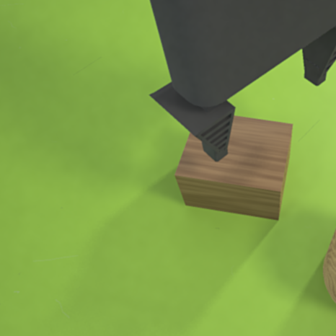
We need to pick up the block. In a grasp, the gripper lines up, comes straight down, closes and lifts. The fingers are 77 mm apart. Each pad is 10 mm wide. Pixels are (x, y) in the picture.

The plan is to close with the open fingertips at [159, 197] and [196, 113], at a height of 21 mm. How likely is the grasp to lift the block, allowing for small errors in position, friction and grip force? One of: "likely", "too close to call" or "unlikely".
too close to call
